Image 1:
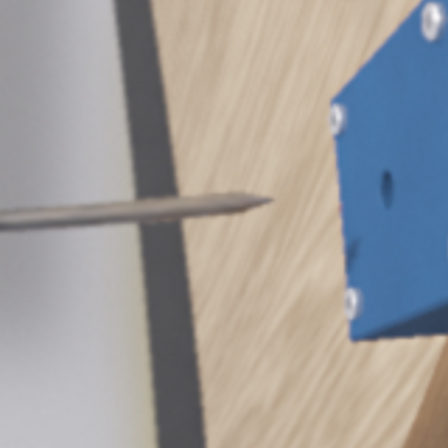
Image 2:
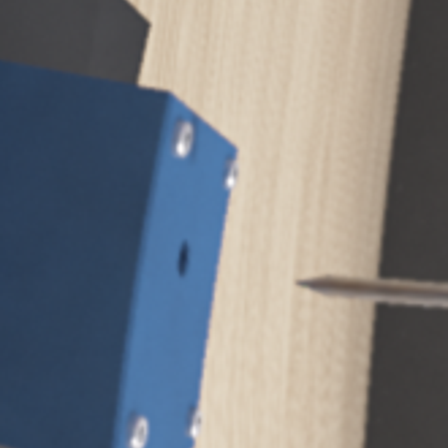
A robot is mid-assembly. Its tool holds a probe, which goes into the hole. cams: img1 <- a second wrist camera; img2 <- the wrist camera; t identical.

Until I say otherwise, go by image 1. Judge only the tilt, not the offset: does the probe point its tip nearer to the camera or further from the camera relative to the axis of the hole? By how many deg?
3° nearer
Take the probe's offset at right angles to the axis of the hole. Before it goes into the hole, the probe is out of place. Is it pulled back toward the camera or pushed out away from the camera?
Pulled back
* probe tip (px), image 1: (273,199)
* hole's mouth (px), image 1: (385,190)
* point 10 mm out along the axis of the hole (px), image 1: (321,192)
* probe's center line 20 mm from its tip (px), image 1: (134,212)
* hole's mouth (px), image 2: (184,257)
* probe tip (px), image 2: (294,282)
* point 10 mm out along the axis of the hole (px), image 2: (247,269)
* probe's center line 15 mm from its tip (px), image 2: (394,291)
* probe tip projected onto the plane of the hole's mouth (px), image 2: (182,262)
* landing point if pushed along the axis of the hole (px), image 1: (388,195)
